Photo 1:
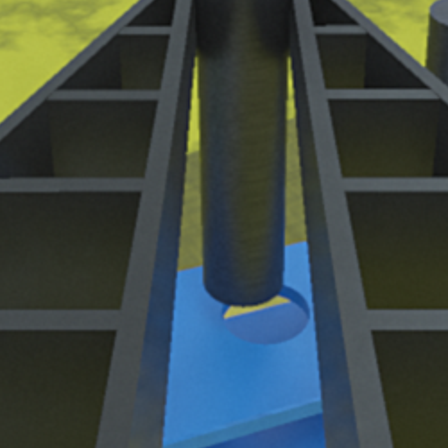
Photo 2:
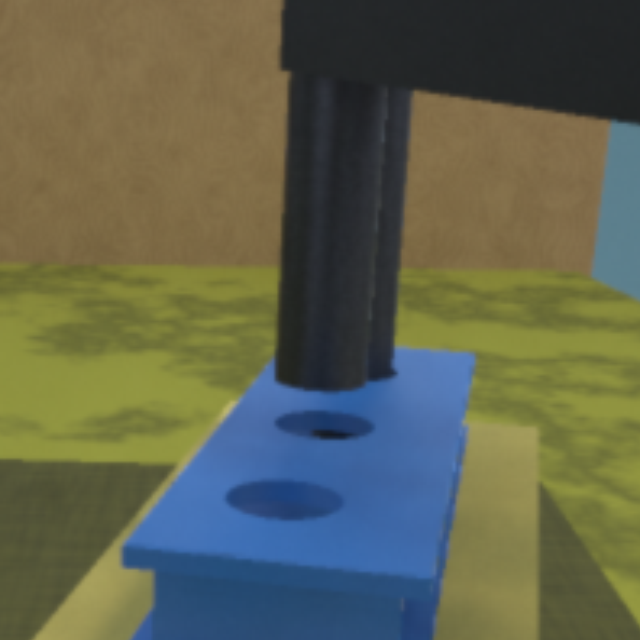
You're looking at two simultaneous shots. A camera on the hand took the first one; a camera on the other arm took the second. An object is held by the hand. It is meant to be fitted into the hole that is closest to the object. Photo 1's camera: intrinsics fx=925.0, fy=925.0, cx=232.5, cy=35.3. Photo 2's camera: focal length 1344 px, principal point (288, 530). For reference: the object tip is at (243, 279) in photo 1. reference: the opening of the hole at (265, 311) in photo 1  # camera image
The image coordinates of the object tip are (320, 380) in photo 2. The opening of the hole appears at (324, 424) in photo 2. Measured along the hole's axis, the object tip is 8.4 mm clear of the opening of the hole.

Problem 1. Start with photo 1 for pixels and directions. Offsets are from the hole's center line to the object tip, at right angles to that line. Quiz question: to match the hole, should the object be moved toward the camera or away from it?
Away from it
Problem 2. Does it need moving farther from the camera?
Yes.
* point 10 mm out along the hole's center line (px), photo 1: (265, 269)
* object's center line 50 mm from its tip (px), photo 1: (242, 28)
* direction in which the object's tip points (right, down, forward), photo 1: [0.01, 0.90, 0.44]
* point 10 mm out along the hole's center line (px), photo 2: (328, 365)
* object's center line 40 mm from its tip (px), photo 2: (336, 118)
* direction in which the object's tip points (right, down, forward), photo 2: [-0.05, 0.94, 0.34]
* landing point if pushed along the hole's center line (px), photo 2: (317, 431)
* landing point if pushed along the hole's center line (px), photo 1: (244, 314)
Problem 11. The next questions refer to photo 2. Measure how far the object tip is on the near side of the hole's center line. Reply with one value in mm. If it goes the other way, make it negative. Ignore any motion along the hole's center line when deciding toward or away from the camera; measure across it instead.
3.9
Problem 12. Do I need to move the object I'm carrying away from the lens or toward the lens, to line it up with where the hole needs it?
I need to move it away from the lens.
